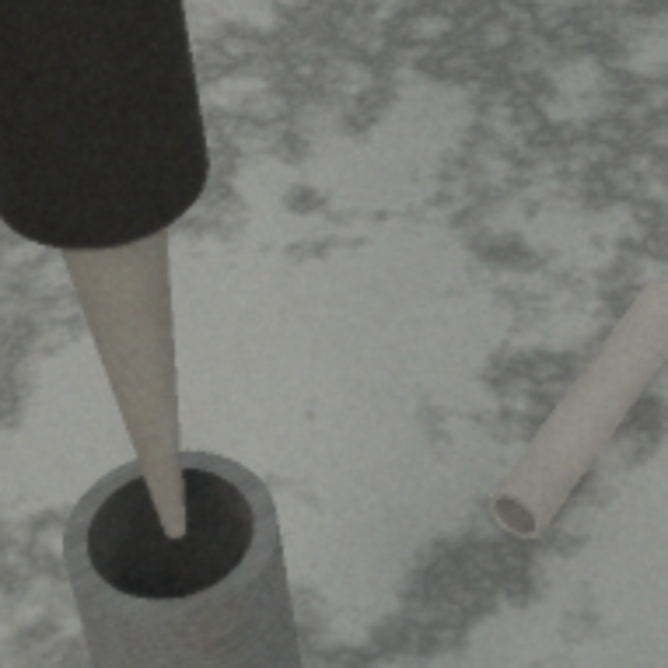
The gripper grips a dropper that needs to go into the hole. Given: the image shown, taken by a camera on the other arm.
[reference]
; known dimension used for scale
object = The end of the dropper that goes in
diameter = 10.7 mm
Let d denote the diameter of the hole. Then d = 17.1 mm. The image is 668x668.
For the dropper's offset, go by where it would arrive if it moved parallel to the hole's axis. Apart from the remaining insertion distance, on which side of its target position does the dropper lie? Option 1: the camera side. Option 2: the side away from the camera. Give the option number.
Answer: 1
